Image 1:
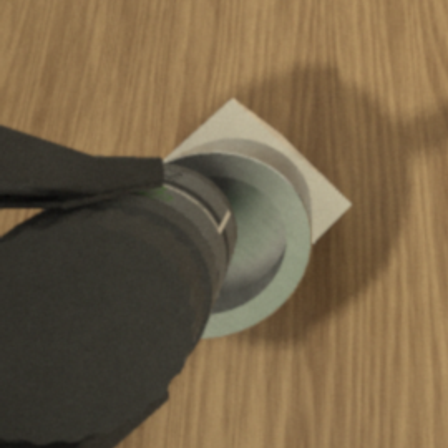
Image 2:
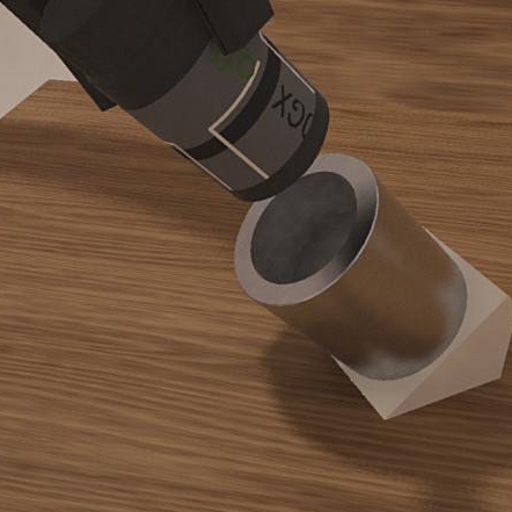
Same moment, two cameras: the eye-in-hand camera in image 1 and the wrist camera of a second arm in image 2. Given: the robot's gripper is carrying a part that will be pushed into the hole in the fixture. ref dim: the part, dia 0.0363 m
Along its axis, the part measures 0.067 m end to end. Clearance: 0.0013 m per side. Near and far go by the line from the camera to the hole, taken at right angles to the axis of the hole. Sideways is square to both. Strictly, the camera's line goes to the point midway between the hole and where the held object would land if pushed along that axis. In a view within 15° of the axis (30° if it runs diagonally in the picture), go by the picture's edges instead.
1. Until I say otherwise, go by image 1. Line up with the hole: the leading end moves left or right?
right
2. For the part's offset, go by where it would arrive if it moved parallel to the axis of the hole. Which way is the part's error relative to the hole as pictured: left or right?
Left
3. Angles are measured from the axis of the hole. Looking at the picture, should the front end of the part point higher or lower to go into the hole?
lower
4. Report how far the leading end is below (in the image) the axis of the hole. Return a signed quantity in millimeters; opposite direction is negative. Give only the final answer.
-8.0
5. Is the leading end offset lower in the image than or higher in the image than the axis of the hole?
higher
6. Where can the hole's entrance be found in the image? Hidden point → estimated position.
(210, 245)
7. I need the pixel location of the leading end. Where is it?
(154, 236)
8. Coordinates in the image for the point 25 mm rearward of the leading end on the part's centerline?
(130, 262)
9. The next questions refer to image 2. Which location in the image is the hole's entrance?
(301, 226)
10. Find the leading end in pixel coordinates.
(279, 148)
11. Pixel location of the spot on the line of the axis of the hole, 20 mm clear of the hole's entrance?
(261, 191)
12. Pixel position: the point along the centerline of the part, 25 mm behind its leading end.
(219, 94)
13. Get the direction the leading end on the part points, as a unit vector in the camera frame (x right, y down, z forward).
[0.63, 0.41, 0.66]
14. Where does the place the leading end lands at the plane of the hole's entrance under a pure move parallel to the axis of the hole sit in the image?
(327, 195)
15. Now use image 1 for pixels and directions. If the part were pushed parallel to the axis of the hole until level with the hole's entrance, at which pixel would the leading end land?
(172, 219)
